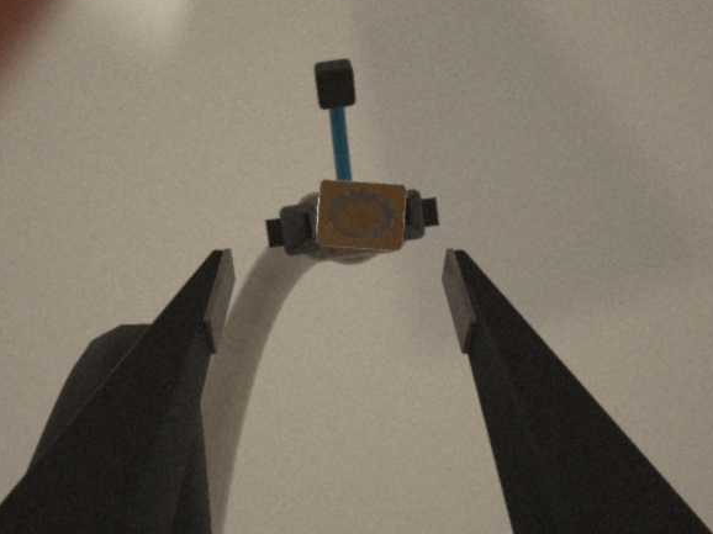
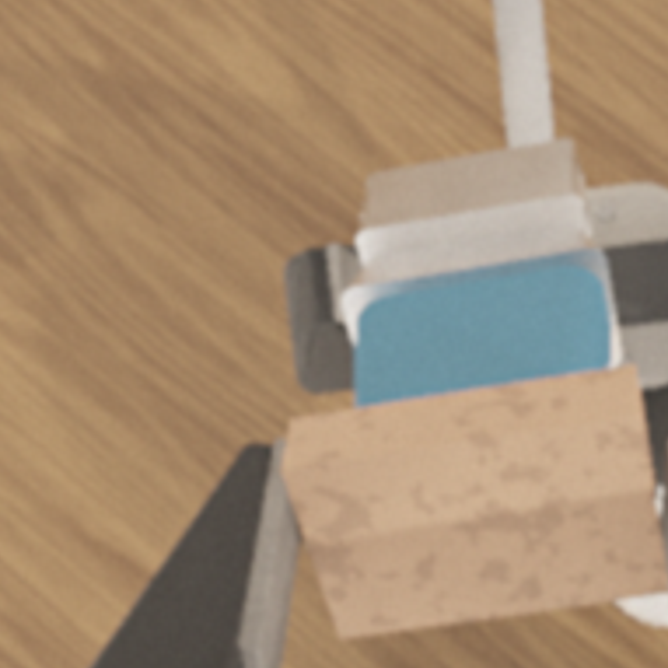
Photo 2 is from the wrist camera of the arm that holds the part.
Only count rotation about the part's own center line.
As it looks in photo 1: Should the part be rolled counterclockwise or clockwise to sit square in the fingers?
Counterclockwise
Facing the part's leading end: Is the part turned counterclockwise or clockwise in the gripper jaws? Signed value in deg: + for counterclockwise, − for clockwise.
-11.4
